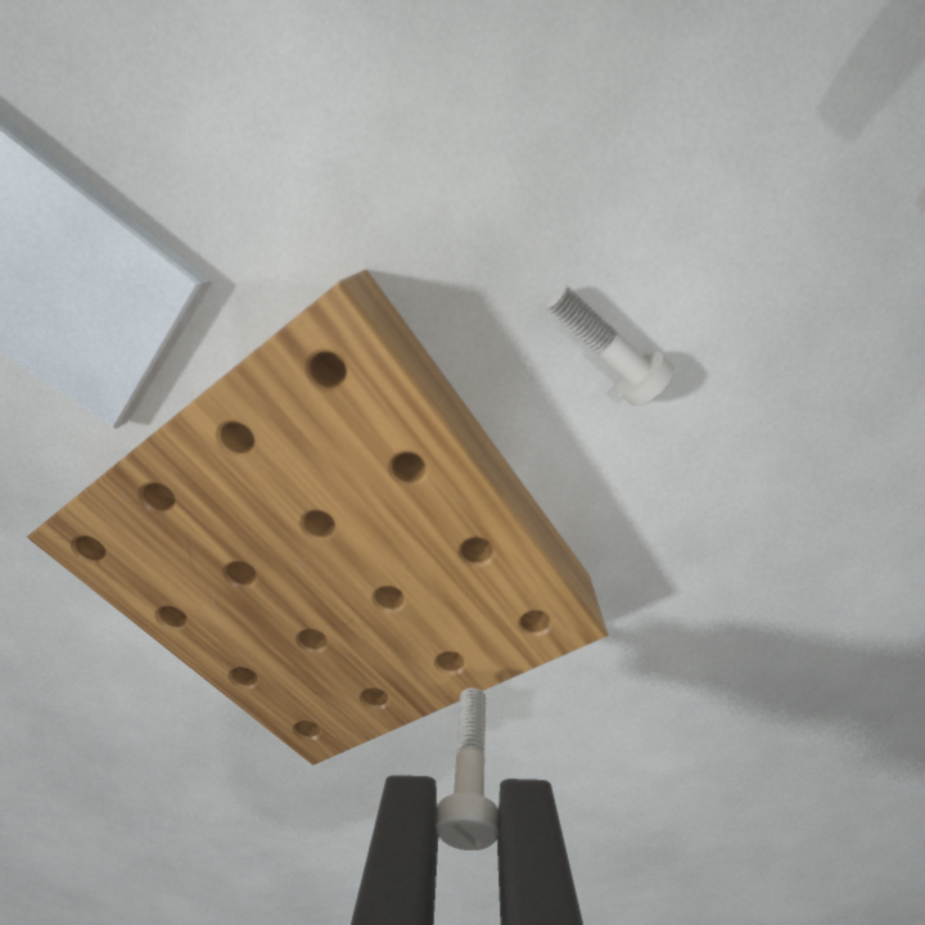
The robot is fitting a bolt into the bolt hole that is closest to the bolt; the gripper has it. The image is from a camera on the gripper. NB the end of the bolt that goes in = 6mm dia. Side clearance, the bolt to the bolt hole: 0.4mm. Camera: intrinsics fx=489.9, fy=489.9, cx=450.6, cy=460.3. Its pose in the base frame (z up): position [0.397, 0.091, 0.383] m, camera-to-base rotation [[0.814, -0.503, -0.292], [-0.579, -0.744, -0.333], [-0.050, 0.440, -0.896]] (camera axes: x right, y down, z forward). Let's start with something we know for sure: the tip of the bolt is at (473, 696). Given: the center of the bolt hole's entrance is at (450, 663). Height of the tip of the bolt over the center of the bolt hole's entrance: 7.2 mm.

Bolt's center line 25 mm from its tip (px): (467, 815)
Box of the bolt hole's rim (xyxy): [436, 653, 464, 673]
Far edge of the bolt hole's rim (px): (450, 673)
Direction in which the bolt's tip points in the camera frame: [0.08, -0.46, 0.89]
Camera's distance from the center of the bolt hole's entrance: 12.8 cm
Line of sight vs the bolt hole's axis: 49 deg
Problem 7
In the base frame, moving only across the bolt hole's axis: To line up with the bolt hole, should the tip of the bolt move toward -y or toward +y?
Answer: +y
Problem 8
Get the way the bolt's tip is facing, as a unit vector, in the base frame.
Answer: [0.04, 0.00, -1.00]
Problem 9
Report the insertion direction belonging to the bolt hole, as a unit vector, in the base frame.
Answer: [0.00, 0.00, -1.00]
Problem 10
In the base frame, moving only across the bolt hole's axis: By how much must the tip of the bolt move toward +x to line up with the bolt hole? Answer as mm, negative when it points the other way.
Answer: -3
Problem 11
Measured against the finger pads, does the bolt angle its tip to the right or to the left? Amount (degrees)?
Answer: Right, 2 deg
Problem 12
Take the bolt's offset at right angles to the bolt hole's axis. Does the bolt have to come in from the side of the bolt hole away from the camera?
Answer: Yes
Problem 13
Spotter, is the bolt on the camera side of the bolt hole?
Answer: No
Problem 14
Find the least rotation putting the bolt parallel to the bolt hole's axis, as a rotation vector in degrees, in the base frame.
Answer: [0, 2, 0]
